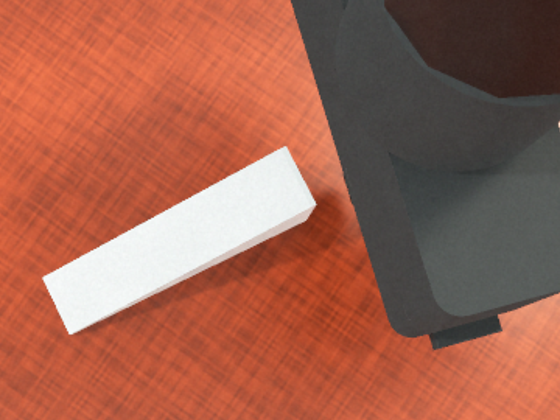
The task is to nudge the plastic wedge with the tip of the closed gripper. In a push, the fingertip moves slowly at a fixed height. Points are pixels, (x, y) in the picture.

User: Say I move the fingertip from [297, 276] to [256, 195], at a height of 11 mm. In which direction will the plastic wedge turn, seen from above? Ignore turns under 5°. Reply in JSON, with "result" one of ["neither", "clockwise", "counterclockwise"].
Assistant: {"result": "counterclockwise"}
